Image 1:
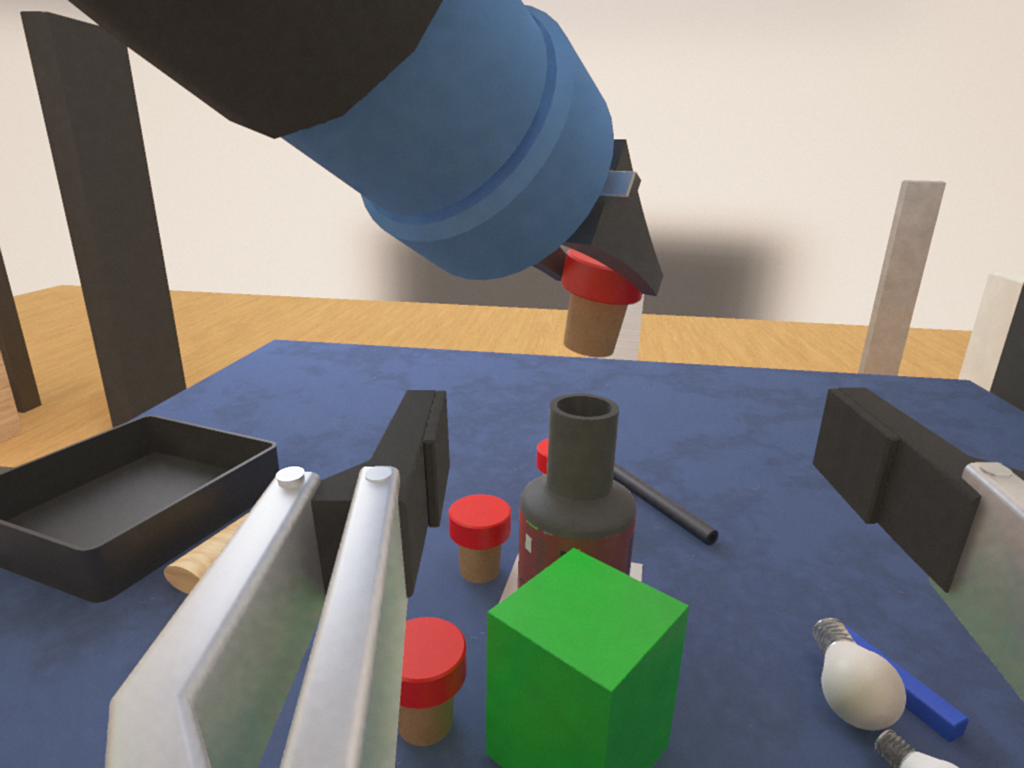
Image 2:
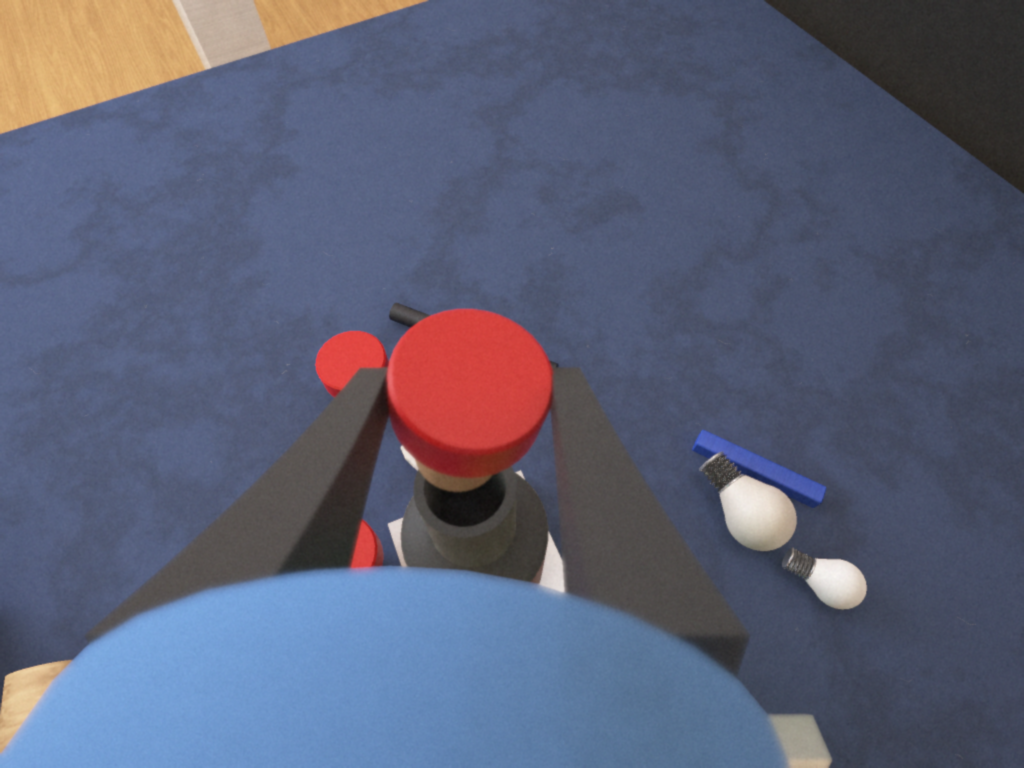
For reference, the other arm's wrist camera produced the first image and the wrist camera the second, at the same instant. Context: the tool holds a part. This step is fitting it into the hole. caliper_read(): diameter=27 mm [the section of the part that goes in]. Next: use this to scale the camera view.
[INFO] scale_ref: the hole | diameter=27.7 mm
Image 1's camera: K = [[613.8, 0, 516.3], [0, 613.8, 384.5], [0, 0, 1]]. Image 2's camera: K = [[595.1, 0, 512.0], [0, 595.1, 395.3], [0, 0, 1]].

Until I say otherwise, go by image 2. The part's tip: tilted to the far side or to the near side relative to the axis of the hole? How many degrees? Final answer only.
far side, 2°

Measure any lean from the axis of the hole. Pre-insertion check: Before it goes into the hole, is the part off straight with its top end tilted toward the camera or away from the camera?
Its top end is tilted 2° toward the camera.

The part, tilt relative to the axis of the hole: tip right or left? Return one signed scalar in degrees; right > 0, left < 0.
-9
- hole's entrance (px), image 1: [584, 405]
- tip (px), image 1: [588, 346]
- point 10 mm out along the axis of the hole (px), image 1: [585, 387]
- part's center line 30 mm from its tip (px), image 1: [601, 287]
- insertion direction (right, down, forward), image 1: [-0.02, 0.94, 0.35]
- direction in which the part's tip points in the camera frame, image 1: [-0.16, 0.89, 0.43]
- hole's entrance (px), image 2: [465, 486]
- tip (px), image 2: [457, 450]
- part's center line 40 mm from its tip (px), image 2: [471, 383]
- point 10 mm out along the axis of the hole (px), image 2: [462, 475]
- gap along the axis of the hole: 31.0 mm
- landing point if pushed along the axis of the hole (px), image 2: [465, 486]
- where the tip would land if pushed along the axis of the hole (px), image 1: [584, 406]
